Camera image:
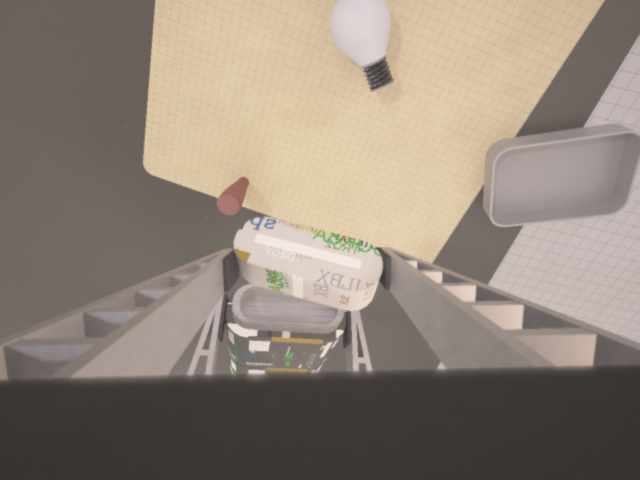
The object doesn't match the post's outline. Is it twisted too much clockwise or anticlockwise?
clockwise
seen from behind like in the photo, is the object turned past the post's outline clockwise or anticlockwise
clockwise
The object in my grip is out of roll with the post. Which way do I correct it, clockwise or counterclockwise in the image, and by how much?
Counterclockwise, by 16°.
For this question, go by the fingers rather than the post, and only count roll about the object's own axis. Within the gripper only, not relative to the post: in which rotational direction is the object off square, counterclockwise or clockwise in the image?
Clockwise
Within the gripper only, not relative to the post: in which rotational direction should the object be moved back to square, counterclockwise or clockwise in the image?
Counterclockwise
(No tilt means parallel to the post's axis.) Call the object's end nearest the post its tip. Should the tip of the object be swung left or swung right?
It should be swung left.
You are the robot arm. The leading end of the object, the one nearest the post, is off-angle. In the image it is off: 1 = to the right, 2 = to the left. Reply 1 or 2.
1
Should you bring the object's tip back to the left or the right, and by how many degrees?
The left, 8°
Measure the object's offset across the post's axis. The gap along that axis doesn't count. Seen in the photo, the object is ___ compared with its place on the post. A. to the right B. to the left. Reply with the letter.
A
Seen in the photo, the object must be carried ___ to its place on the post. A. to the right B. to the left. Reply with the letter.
B
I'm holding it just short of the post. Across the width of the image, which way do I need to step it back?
To the left.
